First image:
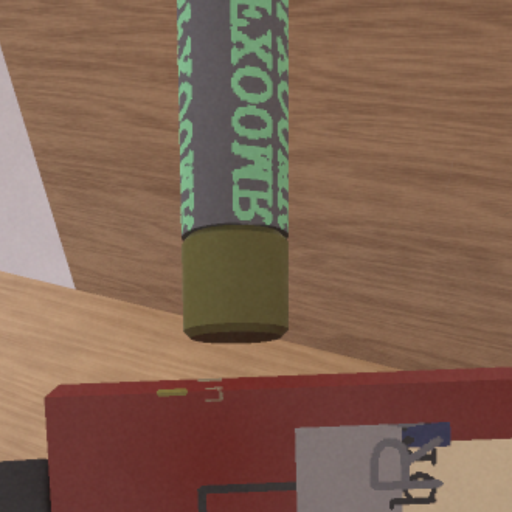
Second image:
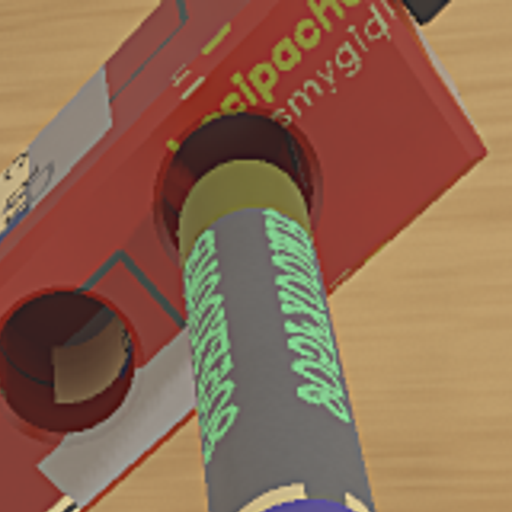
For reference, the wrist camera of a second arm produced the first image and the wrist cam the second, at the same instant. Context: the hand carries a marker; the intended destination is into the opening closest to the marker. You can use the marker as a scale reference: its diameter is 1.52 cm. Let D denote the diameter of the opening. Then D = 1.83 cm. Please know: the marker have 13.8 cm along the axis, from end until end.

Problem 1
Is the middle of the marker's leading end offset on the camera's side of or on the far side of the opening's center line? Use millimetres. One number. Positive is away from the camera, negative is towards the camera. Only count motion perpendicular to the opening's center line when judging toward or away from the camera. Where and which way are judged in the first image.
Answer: -0.1

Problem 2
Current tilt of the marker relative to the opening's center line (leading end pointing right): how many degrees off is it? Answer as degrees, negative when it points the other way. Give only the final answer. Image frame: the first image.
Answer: -1

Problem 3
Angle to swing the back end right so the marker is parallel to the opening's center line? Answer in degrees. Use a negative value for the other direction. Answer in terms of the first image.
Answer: -1
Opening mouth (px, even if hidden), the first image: (236, 386)
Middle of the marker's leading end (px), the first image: (236, 338)
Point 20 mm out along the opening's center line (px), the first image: (231, 242)
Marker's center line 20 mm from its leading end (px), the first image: (234, 191)
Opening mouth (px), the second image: (238, 202)
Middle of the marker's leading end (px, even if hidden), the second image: (242, 227)
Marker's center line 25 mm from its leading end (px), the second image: (259, 328)
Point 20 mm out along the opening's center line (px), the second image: (256, 276)
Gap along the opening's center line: 6.8 mm
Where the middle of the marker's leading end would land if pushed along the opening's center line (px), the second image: (236, 202)
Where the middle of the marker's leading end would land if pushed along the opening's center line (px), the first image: (237, 386)
